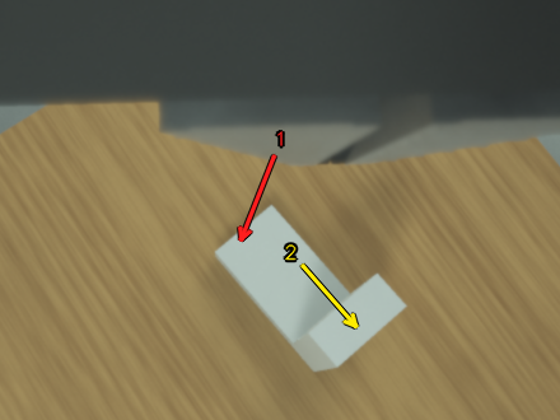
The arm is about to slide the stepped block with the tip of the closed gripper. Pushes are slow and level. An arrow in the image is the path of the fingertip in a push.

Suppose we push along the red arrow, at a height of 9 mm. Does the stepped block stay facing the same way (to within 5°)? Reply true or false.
false
